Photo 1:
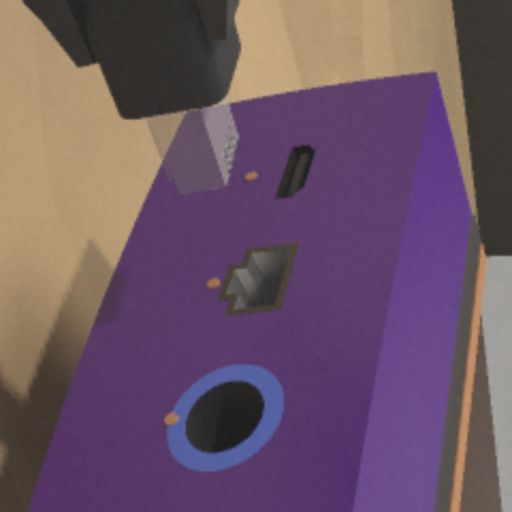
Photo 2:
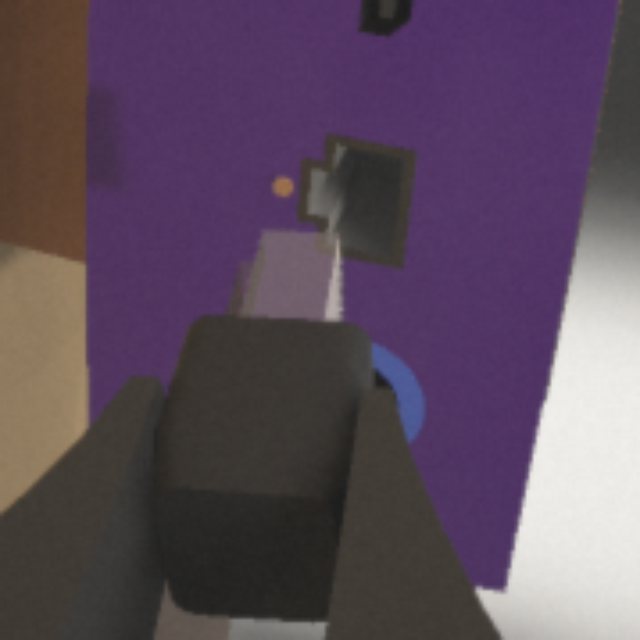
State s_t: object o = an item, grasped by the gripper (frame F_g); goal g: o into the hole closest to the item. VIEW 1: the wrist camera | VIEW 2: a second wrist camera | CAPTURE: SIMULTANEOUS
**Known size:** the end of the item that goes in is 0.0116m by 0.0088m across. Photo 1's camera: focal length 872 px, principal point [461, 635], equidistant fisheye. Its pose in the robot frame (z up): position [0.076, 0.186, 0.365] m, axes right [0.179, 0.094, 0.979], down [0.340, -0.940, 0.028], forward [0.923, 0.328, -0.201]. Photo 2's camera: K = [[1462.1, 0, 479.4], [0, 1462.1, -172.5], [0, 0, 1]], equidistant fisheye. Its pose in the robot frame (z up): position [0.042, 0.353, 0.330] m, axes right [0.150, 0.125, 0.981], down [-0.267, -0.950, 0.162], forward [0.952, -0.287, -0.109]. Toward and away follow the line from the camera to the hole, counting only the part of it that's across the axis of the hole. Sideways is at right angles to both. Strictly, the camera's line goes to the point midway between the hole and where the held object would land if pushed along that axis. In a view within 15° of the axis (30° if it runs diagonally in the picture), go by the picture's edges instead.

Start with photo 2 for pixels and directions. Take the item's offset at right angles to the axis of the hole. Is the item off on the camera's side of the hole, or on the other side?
the camera's side

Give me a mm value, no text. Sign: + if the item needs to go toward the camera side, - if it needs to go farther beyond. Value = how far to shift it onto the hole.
-3.0

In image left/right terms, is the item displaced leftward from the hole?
Yes

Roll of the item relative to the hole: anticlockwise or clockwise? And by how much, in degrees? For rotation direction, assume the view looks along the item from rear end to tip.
anticlockwise, 6°

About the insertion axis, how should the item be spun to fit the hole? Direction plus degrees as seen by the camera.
CW 6°

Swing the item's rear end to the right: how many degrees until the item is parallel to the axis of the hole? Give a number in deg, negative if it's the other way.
-8

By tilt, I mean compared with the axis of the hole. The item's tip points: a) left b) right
a
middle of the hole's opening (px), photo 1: [262, 278]
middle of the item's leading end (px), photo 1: [210, 165]
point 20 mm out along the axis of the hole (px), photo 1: [212, 185]
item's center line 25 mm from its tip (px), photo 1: [162, 20]
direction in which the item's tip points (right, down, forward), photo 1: [0.04, 0.34, 0.94]
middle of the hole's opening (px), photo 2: [364, 202]
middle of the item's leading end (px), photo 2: [304, 285]
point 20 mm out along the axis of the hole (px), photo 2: [315, 312]
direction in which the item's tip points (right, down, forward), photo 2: [0.01, -0.28, 0.96]
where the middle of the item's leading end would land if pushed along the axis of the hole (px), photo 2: [358, 171]
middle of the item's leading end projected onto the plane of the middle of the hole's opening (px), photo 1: [261, 263]
